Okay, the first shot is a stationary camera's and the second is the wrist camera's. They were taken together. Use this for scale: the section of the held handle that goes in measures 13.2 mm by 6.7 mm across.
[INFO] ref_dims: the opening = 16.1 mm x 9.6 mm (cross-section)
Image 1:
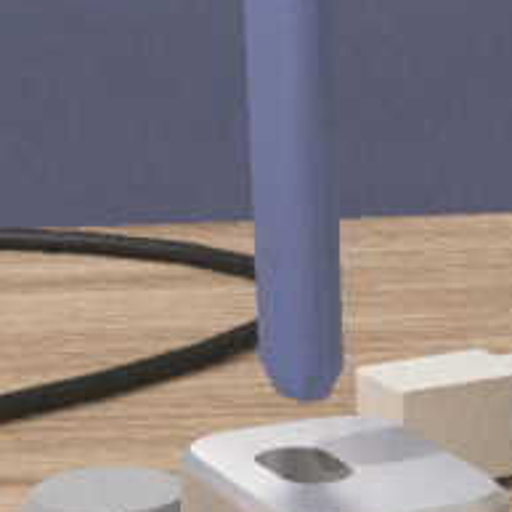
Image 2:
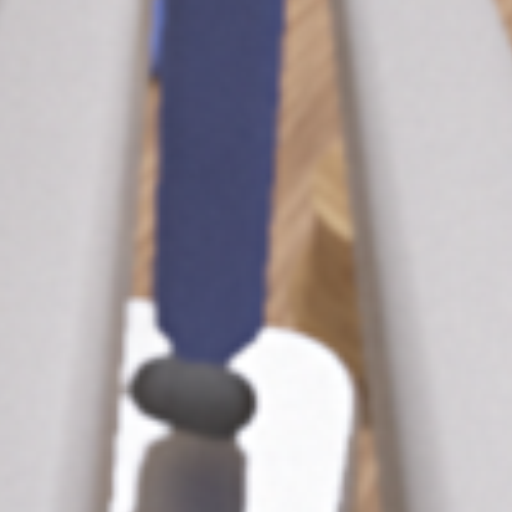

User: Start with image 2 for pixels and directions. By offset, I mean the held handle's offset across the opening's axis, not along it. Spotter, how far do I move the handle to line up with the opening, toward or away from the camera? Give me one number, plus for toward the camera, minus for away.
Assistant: -1.1 mm

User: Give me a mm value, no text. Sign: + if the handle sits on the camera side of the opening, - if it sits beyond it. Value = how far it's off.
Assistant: 1.1

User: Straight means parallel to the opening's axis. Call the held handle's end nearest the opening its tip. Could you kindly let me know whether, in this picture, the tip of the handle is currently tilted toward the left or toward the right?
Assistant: The tip is tilted toward the left.

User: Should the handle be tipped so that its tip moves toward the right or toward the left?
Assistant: Its tip should move toward the right.

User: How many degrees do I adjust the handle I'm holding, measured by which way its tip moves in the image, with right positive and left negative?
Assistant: 2.4°

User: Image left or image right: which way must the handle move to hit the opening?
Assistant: Image left

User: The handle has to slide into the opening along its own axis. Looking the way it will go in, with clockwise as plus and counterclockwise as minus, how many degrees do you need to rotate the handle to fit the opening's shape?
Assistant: +9.8°

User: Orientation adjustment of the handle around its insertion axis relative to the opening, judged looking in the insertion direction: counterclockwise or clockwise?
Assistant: clockwise

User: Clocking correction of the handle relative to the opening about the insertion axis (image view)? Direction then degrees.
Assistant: CW 9.8 deg
